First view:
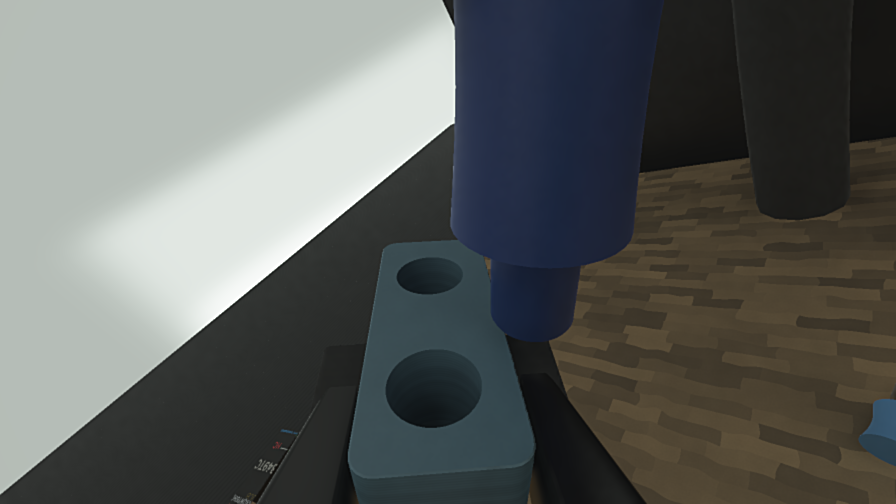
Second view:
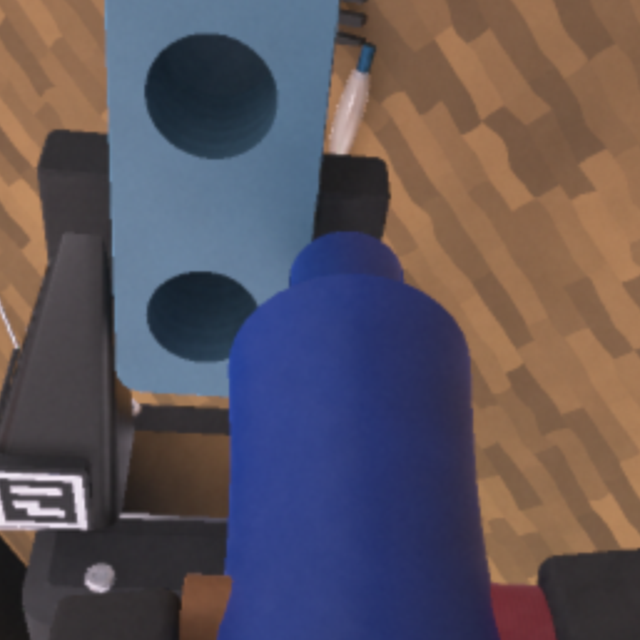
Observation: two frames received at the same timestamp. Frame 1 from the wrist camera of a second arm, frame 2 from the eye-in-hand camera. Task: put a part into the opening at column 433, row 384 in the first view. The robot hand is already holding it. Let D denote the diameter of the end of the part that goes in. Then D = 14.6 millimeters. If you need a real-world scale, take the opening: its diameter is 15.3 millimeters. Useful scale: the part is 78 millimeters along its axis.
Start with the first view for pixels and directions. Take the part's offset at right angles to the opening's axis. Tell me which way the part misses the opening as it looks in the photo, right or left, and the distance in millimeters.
Right, 16 millimeters
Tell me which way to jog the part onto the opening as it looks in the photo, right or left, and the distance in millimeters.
Left, 16 millimeters
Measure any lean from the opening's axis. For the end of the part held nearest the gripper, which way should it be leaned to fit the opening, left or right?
right
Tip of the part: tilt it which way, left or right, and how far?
2° to the left
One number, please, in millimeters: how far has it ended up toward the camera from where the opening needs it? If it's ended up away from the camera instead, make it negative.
-14 mm
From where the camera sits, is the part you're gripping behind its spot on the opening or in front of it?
Behind
